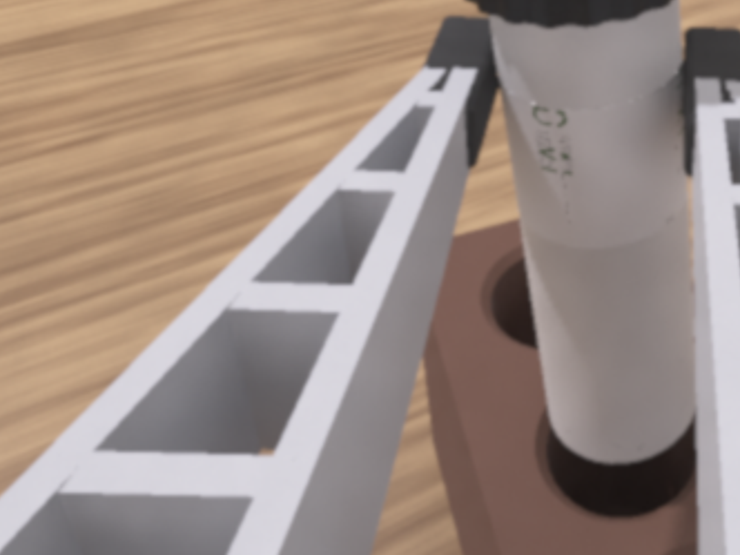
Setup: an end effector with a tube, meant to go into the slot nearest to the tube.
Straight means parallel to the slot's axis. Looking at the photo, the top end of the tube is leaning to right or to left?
left

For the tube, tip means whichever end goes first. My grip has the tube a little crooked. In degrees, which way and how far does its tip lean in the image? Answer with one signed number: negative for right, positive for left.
-5.5°

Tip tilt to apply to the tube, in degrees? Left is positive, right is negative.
+5.5°

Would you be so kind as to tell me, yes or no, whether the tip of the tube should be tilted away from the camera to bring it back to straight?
Yes

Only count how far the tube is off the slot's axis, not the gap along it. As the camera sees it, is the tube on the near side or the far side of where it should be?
the far side

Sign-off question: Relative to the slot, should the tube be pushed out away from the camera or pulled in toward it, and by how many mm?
In toward the camera, 3.4 mm
